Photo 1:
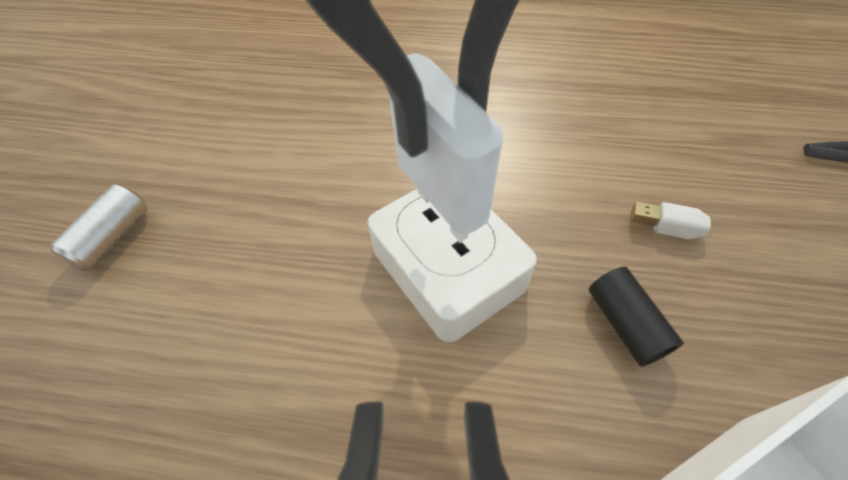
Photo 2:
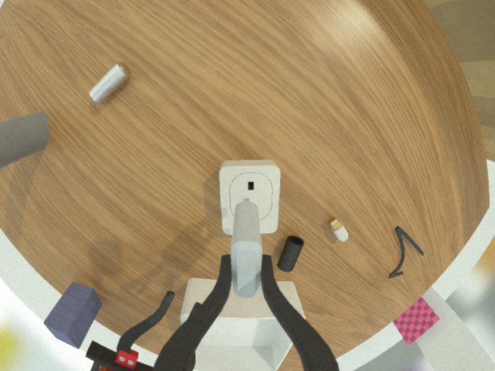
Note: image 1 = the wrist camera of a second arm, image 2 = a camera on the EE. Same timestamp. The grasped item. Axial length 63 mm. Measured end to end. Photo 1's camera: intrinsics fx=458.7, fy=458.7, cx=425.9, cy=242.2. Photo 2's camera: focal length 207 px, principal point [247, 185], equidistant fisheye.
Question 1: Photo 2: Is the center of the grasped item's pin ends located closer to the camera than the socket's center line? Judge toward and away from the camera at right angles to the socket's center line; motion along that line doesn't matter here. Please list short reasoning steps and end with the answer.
Photo 2: tip at [246, 214], socket at [251, 198]
Photo 1: tip at [442, 215], socket at [445, 231]
Let g be the gap along the axis, d the offset away from photo 2's camera, and s the offset to the right in photo 2
s ≈ -5.7 mm
In photo 2 it looks 11.5 mm out along the axis: 0.39 g + 0.92 d + 0.04 s = 11.5
In photo 1 it looks 6.3 mm out along the axis: 0.57 g - 0.58 d + 0.58 s = 6.3
Solving: g = 20.8 mm, d = 3.9 mm
So: no
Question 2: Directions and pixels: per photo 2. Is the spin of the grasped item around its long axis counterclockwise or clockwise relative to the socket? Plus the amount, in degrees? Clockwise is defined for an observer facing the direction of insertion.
clockwise, 1 deg
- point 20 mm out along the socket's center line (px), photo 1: [445, 202]
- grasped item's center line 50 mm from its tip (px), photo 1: [442, 126]
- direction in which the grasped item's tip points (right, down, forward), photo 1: [0.03, 0.47, 0.88]
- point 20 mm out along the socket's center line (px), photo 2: [253, 208]
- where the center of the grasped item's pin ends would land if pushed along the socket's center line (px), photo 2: [245, 203]
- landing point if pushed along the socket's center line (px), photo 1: [442, 244]
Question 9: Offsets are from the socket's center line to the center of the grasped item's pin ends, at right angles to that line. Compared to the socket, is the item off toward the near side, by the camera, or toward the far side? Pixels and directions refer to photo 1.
Toward the near side, 6.8 mm.
